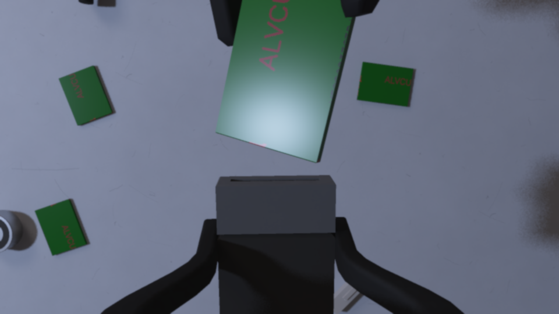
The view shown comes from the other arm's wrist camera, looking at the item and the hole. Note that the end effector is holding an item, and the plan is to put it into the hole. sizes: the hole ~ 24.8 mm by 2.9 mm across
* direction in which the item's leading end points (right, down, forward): [-0.22, 0.96, 0.15]
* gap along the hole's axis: 14 mm
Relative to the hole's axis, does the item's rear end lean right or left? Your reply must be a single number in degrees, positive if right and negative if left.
13
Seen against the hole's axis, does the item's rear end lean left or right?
right
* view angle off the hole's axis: 76 deg
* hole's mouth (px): (275, 179)
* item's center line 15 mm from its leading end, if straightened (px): (264, 73)
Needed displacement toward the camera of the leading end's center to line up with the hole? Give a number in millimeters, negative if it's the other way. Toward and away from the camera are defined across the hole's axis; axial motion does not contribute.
-28
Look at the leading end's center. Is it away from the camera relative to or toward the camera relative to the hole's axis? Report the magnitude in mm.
28 mm toward
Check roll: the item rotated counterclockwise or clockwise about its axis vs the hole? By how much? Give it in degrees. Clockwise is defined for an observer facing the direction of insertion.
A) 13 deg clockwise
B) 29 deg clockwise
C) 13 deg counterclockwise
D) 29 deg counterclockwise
B
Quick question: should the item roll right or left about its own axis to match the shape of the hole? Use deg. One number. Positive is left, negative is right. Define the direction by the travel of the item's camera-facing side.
-29
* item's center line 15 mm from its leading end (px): (281, 74)
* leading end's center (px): (265, 147)
